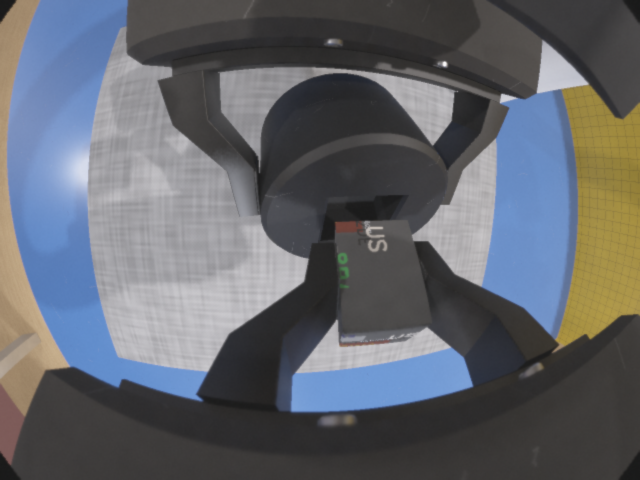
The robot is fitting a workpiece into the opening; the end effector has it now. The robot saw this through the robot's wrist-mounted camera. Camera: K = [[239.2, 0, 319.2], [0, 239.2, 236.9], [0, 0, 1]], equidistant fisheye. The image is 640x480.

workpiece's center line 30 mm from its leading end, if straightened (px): (389, 317)
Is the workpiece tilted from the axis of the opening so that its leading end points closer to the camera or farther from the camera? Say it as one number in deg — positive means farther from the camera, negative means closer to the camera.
6
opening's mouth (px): (360, 221)
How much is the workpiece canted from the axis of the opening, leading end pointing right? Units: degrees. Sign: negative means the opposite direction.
6
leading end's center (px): (367, 240)
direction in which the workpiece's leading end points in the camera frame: [-0.02, -0.82, 0.57]
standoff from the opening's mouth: 10.1 mm
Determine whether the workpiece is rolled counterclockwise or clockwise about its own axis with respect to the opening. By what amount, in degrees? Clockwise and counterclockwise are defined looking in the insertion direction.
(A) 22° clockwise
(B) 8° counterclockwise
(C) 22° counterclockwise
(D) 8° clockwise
B
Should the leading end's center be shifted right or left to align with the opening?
left
